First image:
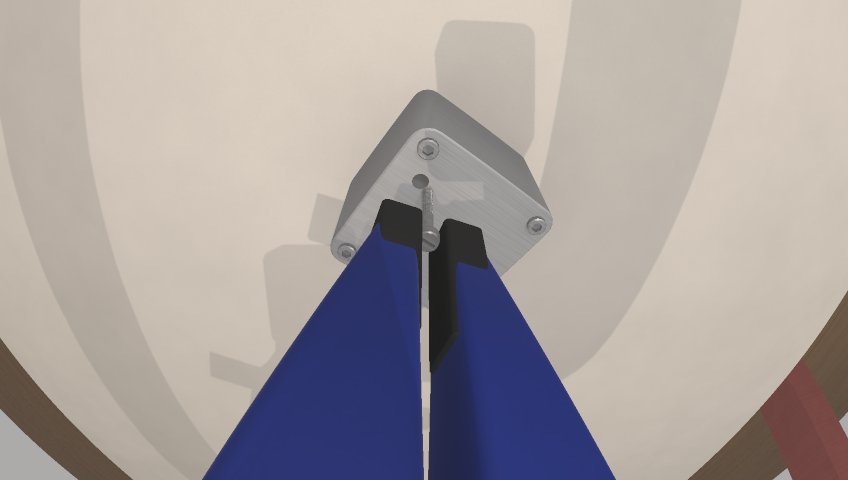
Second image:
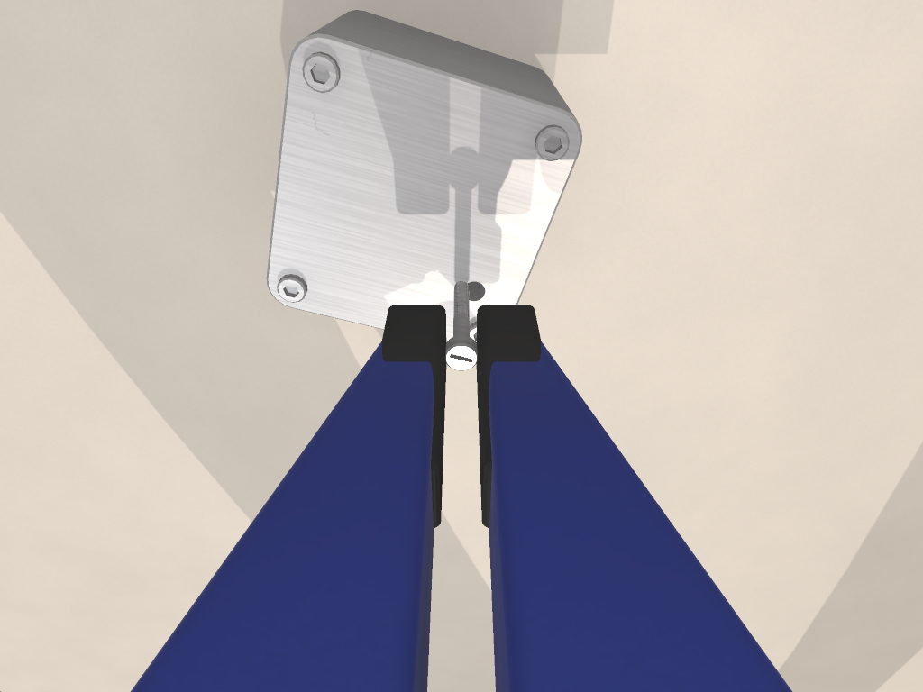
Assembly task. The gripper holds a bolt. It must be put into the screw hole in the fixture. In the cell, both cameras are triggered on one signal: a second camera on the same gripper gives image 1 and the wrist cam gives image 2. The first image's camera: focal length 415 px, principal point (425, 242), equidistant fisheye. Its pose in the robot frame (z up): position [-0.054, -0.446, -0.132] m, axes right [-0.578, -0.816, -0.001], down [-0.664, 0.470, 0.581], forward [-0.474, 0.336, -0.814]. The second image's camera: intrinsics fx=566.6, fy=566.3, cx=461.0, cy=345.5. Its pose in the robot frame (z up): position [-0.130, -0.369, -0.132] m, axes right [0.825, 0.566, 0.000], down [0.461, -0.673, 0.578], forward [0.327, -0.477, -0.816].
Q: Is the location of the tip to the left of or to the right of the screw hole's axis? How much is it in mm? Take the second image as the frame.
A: left, 2.5 mm

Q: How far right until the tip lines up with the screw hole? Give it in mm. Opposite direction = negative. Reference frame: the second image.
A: 2.5

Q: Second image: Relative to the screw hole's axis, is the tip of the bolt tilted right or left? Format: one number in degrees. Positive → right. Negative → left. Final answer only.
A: 0

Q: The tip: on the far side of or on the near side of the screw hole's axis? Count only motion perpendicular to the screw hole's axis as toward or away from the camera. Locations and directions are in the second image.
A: near side

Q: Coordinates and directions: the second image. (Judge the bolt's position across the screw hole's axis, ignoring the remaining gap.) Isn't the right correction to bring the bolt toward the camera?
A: No

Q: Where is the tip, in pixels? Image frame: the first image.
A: (427, 191)

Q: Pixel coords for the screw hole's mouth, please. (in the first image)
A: (420, 181)

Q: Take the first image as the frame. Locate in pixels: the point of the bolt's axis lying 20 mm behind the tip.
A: (427, 232)

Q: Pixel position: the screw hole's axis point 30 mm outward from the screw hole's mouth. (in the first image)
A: (418, 246)

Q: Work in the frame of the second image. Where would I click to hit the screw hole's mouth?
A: (473, 291)

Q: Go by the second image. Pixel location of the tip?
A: (461, 287)

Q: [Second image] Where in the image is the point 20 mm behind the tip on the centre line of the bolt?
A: (461, 344)

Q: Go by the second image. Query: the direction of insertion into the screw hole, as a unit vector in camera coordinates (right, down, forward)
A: [0.00, -0.58, 0.82]

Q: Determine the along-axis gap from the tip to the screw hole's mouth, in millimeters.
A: 1.1 mm

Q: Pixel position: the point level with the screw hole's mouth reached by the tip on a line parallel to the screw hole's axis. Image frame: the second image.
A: (461, 284)

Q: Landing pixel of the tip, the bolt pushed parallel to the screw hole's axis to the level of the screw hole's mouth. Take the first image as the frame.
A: (427, 189)
